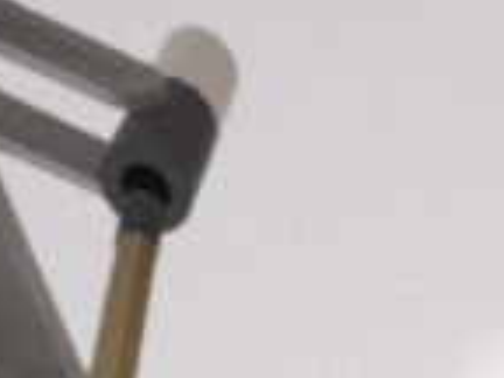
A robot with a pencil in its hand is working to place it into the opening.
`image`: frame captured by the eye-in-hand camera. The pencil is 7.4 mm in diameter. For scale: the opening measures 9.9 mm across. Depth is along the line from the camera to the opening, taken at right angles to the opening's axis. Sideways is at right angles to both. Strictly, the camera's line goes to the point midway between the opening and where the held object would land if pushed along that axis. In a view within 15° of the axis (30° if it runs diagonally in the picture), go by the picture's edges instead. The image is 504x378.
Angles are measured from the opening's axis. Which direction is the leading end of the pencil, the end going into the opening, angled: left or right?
left

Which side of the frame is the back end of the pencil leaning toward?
Right

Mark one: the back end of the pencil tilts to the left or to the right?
right

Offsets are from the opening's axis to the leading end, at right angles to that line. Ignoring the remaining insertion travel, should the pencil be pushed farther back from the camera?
Yes.

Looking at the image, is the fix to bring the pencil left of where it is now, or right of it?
The fix is to bring it left.

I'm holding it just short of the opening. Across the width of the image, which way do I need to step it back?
To the left.
